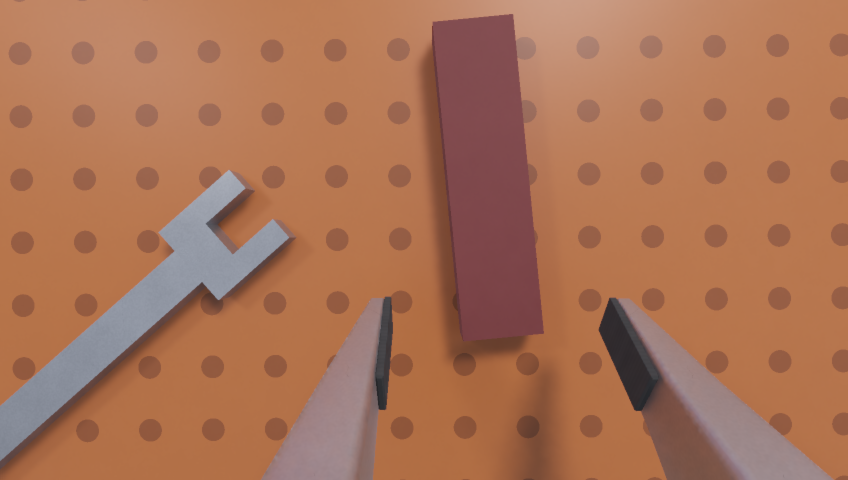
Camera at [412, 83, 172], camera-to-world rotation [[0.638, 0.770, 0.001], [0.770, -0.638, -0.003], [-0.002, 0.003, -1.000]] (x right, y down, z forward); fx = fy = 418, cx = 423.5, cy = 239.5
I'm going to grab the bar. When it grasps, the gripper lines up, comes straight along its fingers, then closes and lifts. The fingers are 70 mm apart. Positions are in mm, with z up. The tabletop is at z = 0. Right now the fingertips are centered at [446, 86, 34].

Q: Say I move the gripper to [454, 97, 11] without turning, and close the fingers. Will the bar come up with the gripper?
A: Yes

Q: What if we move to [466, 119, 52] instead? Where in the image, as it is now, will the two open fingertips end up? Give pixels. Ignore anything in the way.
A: [516, 305] and [760, 306]

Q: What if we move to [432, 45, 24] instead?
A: [280, 350] and [477, 351]

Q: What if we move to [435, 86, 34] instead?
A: [370, 286] and [581, 287]
